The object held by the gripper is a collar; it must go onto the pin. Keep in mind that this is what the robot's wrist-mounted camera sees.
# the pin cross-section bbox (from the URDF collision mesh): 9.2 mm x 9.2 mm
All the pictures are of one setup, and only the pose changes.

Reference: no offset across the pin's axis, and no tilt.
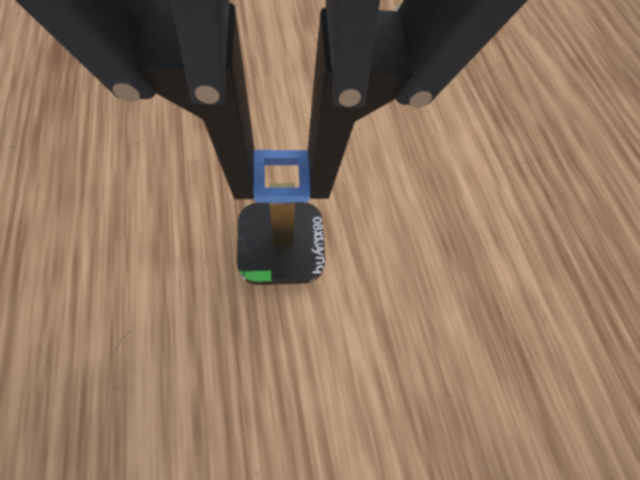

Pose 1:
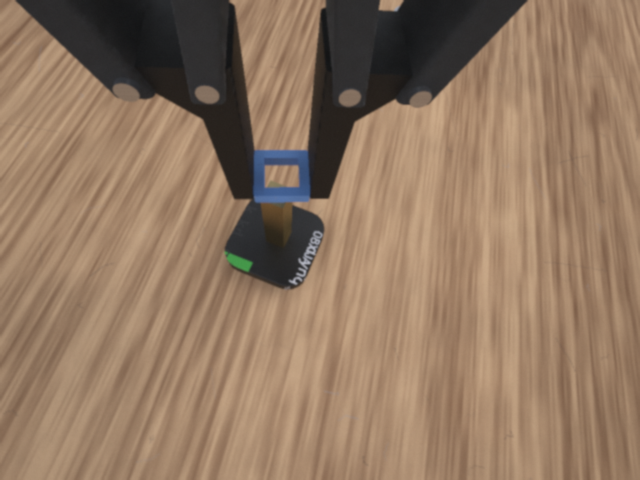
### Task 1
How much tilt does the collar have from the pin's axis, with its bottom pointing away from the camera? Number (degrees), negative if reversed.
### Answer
-0.3
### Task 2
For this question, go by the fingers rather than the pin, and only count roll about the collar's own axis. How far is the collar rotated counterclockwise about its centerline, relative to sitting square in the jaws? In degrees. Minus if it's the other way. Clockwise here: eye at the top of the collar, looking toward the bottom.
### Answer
0.0

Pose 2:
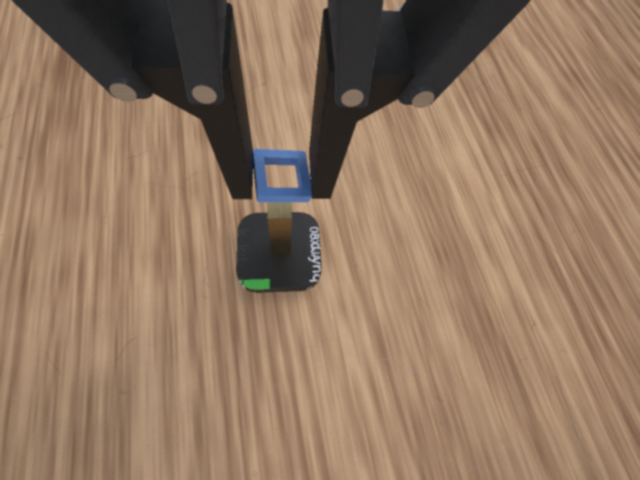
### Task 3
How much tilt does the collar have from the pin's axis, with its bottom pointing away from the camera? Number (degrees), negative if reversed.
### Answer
-0.1
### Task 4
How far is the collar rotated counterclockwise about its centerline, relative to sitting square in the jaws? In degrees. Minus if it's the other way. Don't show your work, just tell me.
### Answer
5.7

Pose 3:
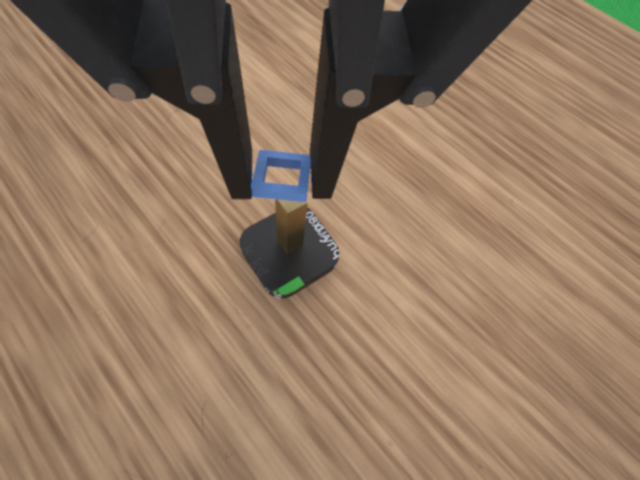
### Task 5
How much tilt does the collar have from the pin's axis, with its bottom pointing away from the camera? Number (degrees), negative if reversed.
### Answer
-7.8
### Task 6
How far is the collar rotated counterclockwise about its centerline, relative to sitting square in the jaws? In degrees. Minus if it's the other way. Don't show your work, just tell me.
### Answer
-7.9

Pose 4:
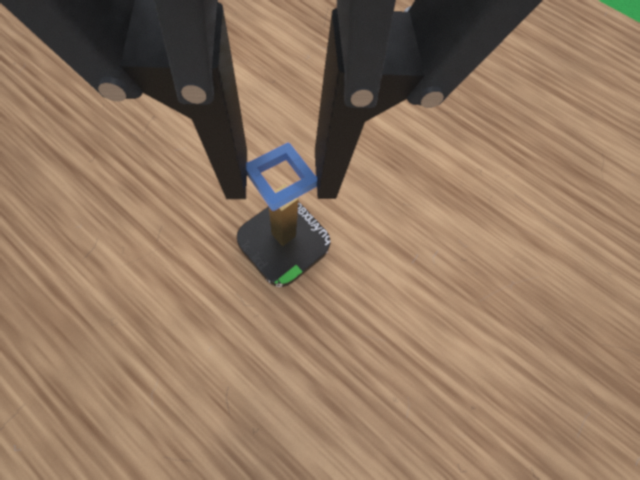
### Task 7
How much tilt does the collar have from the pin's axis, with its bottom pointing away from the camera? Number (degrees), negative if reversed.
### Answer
0.0
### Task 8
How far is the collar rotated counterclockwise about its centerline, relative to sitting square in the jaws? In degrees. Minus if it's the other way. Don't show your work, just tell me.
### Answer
31.6

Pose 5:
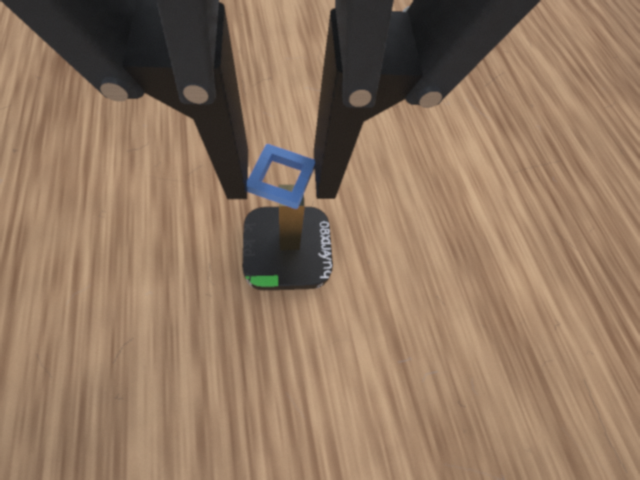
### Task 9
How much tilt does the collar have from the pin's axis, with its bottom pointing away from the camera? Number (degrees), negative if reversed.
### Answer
1.9
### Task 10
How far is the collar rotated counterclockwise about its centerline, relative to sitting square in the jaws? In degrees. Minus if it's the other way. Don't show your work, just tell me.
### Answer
-22.3

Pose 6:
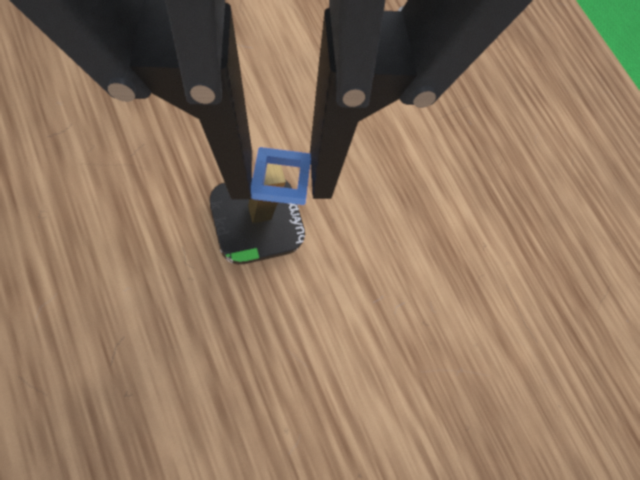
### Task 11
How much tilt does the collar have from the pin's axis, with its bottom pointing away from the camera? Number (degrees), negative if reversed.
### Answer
-2.3
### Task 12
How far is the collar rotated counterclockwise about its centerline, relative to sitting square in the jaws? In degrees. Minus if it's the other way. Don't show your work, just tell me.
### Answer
-8.4
